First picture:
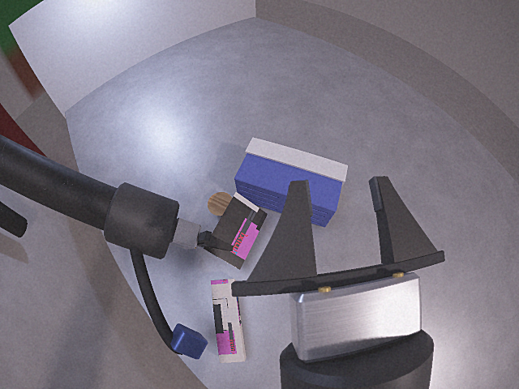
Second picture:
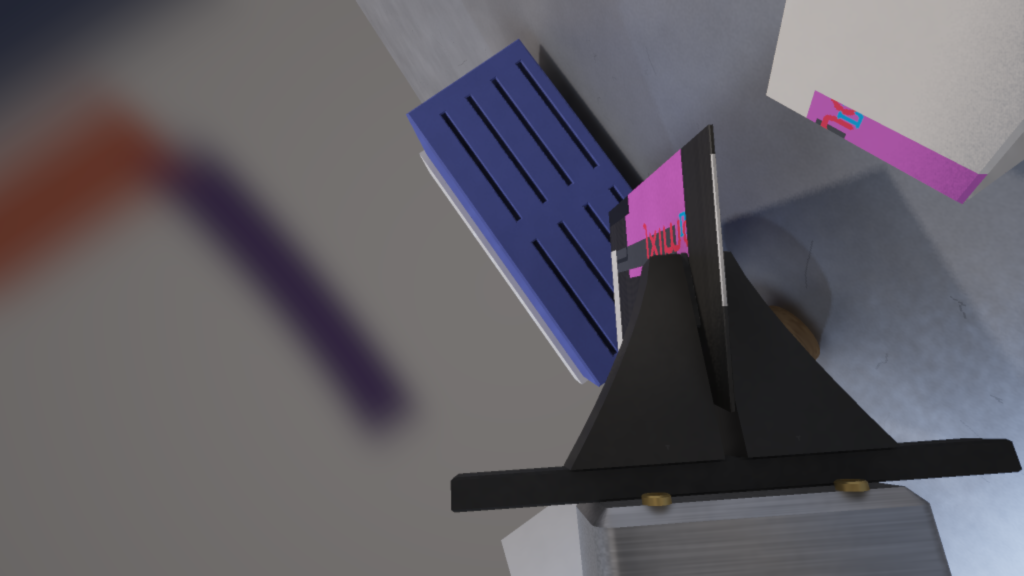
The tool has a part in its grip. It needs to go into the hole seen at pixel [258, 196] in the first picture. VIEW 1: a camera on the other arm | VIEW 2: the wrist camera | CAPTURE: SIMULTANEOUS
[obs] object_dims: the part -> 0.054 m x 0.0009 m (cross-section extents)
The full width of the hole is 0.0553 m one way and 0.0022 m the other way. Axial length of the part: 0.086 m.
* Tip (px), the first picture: [252, 203]
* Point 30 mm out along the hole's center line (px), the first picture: [250, 214]
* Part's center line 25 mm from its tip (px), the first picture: [243, 218]
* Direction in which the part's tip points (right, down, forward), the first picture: [0.42, -0.79, 0.45]
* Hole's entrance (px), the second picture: [600, 278]
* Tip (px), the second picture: [614, 284]
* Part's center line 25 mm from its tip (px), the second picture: [633, 281]
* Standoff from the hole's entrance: 13.2 mm
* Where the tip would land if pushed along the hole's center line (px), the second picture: [607, 288]
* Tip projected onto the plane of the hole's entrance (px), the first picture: [255, 195]
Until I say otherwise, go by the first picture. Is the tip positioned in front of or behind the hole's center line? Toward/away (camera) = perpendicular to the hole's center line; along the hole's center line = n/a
Behind
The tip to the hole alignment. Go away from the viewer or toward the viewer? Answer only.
Toward
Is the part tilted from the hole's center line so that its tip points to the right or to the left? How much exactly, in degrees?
4° right
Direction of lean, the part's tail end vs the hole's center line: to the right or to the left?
Left
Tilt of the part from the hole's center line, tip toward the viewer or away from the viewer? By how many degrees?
0°
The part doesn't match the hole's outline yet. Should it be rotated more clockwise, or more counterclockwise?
It should be rotated more counterclockwise.
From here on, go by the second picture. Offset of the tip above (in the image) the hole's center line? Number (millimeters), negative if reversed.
-3.9
